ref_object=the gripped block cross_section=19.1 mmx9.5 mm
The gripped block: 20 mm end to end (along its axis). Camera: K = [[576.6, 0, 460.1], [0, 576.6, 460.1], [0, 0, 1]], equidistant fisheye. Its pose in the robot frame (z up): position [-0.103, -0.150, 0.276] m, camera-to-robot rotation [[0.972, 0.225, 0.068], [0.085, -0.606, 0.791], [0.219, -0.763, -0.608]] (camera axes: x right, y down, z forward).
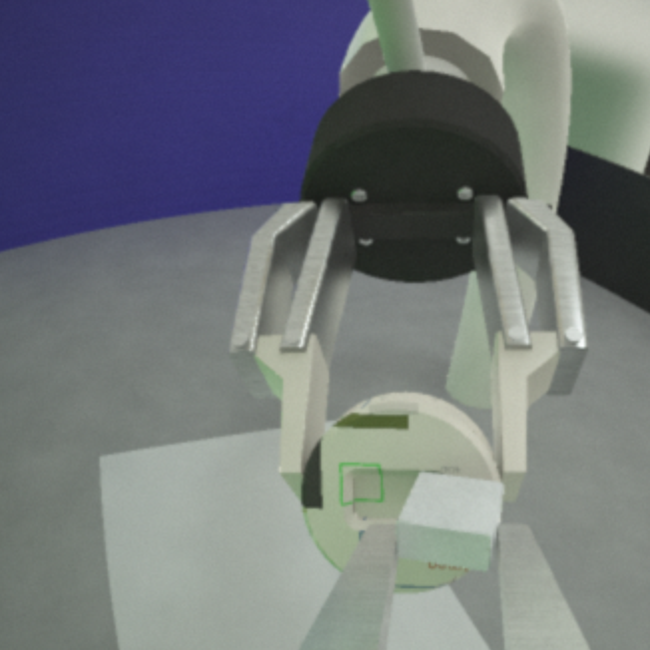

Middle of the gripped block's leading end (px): (460, 494)
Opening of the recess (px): (396, 501)
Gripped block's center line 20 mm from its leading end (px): (442, 546)
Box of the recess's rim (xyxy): [350, 476, 442, 525]
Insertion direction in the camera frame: [-0.01, -0.26, 0.97]
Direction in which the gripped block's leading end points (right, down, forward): [0.17, -0.46, 0.87]
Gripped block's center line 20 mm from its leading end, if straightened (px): (460, 527)
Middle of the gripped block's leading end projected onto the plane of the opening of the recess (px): (460, 490)
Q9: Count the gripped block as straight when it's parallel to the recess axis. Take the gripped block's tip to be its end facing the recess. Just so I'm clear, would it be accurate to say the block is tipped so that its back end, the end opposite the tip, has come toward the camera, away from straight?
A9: No
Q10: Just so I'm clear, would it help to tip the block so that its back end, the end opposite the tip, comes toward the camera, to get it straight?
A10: Yes
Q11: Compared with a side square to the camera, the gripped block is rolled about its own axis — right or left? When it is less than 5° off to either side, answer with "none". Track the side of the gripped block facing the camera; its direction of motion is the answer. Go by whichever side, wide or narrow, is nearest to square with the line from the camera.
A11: Left
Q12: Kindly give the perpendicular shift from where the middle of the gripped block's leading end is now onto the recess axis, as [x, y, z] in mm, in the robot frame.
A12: [-13.8, -2.4, -5.7]
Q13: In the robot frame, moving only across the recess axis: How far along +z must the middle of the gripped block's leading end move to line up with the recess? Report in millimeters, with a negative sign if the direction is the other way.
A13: -6
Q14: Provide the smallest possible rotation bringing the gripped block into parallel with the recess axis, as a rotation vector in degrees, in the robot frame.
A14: [-15, 3, 6]
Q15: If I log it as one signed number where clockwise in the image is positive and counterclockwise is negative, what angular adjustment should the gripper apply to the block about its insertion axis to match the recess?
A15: -3°
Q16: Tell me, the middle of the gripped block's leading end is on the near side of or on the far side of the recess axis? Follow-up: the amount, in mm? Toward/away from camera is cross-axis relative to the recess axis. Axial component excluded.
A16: Near side, 5 mm
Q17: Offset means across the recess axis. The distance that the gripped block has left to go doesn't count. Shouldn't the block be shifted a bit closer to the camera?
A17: No
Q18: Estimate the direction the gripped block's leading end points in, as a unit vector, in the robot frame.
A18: [0.12, 0.98, -0.14]
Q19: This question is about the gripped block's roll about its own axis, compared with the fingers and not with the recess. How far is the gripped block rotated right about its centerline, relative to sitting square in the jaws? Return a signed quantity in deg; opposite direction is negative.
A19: 3
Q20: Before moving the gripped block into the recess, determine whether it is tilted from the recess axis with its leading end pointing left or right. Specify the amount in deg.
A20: Right, 8°
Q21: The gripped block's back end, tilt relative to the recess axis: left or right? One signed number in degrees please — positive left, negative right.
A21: 8
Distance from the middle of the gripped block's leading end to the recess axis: 15 mm
